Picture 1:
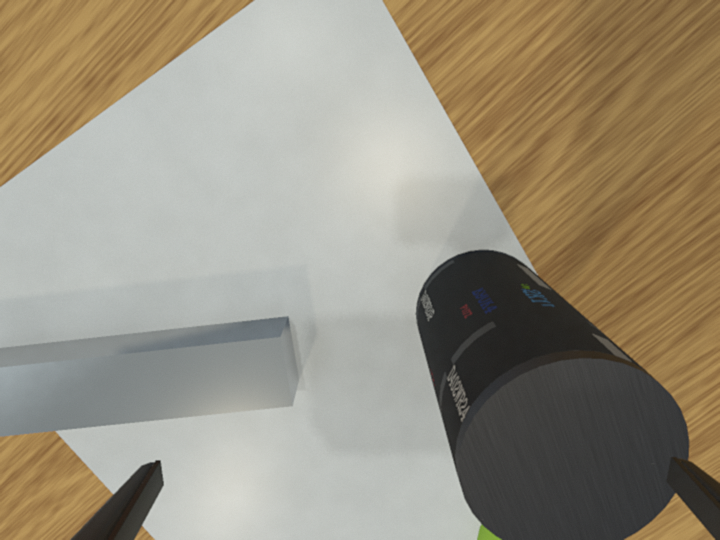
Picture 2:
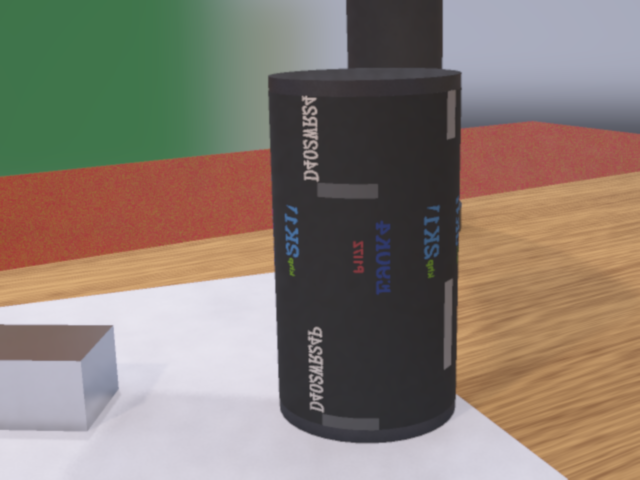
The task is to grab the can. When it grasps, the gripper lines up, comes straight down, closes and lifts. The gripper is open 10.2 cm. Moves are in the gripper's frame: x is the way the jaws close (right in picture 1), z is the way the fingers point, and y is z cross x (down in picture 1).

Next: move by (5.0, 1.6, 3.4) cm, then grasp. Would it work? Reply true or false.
false

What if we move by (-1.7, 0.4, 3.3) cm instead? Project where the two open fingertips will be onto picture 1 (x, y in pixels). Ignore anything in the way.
(148, 406) and (531, 403)

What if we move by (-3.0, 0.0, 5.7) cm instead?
(134, 352) and (464, 349)
